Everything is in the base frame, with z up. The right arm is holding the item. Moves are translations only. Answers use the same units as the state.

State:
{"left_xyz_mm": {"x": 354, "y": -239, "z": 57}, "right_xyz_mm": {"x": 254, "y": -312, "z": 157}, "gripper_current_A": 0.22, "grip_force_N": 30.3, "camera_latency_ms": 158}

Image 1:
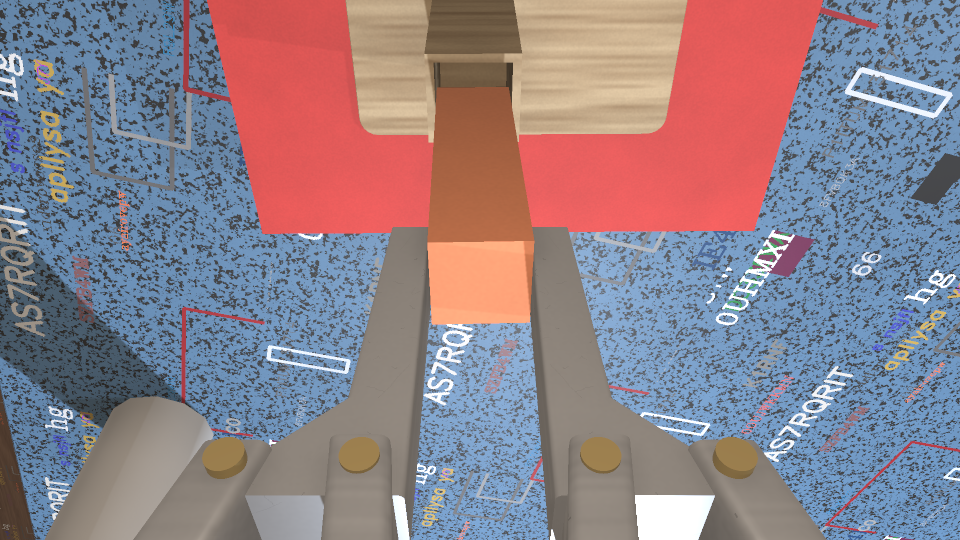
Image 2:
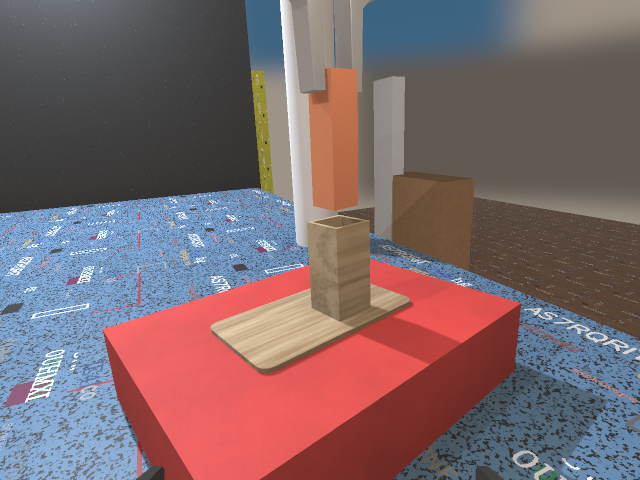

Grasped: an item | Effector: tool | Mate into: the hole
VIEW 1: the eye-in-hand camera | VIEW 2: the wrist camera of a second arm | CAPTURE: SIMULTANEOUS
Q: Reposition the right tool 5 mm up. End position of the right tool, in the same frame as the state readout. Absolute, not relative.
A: {"x": 254, "y": -312, "z": 162}
